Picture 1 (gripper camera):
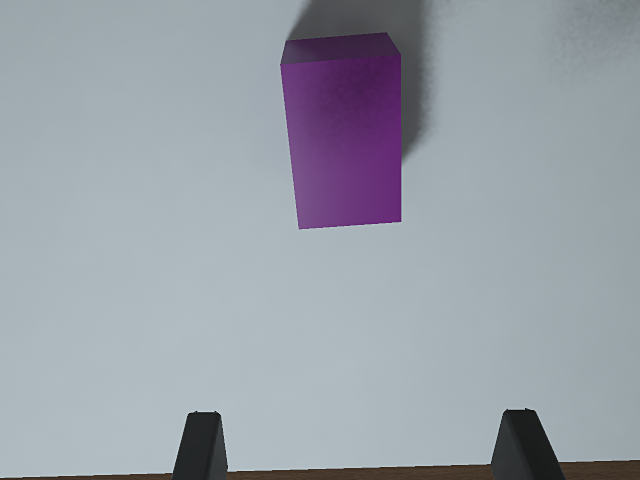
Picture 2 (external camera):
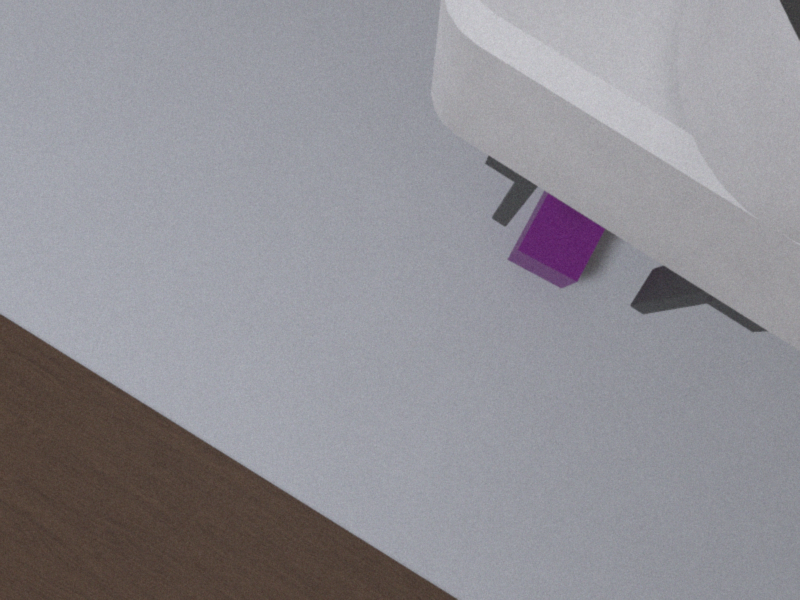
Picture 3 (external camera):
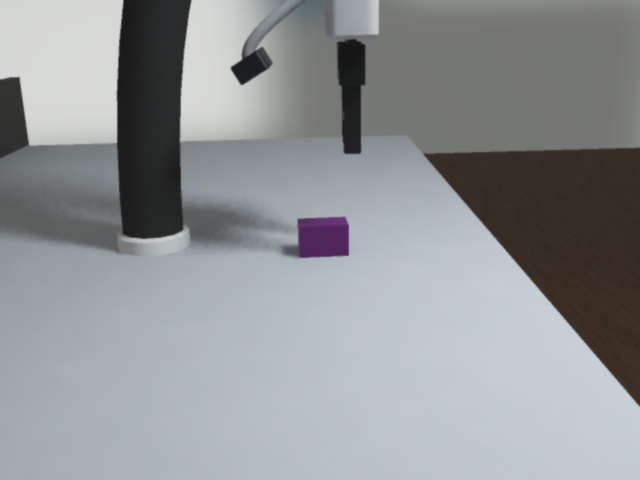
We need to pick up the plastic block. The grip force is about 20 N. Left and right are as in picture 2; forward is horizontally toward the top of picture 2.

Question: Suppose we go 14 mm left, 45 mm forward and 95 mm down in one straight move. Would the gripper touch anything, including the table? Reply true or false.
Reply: true
